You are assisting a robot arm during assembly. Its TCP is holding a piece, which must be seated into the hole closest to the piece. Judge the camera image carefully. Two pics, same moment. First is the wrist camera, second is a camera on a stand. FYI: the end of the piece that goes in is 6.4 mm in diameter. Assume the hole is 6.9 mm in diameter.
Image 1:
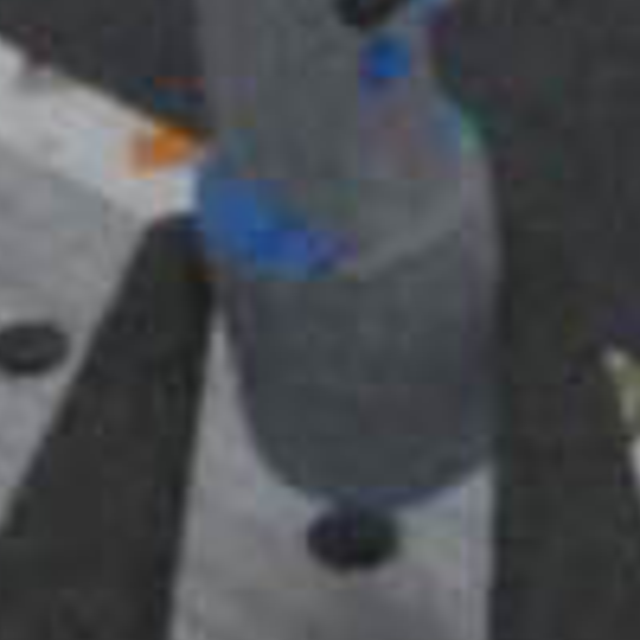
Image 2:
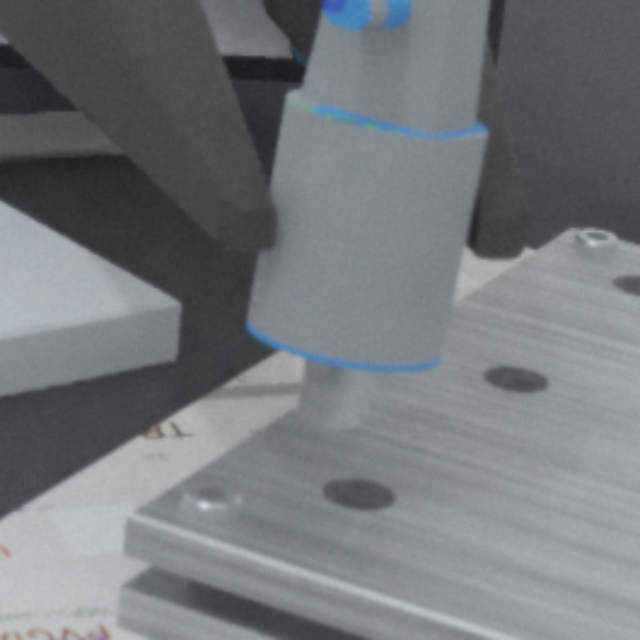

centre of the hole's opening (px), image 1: (353, 538)
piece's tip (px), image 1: (397, 480)
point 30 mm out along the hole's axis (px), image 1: (333, 193)
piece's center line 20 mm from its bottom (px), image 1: (355, 268)
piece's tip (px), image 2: (329, 418)
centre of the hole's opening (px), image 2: (359, 494)
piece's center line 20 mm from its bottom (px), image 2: (370, 202)
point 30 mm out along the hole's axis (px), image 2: (399, 179)
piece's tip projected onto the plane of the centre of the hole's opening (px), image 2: (321, 486)
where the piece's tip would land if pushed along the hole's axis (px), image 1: (400, 553)
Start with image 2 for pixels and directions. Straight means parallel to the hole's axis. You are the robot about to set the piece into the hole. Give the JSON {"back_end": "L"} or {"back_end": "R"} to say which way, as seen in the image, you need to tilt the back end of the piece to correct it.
{"back_end": "L"}
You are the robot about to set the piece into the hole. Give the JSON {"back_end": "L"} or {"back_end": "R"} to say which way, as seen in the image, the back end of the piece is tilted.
{"back_end": "R"}
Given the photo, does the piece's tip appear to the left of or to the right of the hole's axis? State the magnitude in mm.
left, 3.5 mm
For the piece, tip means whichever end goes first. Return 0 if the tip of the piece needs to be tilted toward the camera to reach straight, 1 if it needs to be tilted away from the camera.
1
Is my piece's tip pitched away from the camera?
No.
